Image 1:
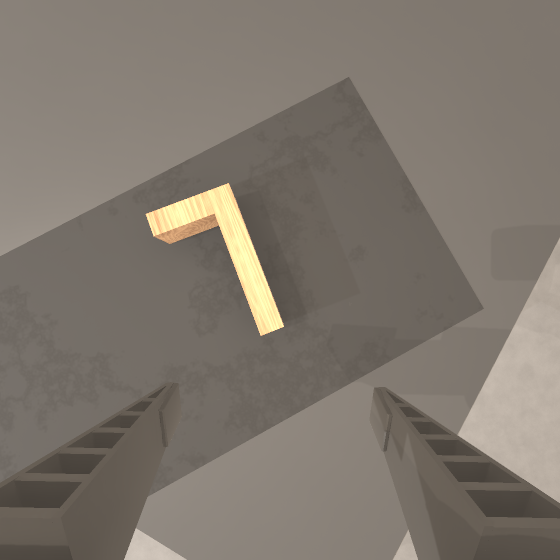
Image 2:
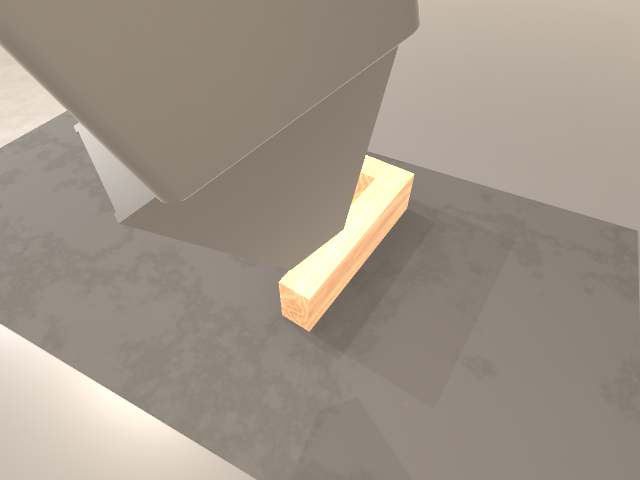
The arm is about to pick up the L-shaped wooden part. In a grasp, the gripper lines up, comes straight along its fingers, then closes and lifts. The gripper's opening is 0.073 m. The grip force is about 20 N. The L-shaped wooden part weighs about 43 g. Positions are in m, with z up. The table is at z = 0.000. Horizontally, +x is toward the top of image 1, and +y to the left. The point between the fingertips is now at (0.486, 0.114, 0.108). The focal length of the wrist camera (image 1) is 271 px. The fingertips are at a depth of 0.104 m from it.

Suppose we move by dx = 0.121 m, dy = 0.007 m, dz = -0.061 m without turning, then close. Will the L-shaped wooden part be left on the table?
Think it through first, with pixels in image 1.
Open fingertips: (208, 168) and (323, 171)
Their height above the table: 0.047 m
Way in: clear.
Between the pads: nothing. They close 0.048 m to the side of it.
Answer: Yes.
